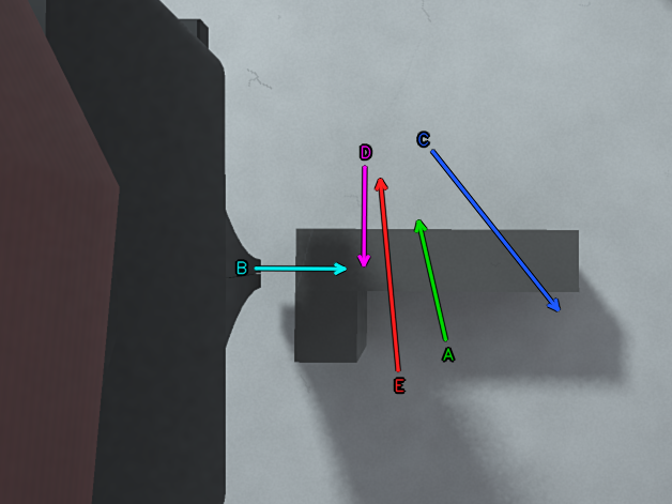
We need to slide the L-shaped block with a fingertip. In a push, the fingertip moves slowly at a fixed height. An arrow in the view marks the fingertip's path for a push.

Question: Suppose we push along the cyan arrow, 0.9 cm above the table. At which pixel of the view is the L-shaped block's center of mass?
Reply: (415, 272)

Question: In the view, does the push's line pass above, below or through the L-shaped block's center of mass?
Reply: Through it

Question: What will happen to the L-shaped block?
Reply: It slides along with almost no turn.
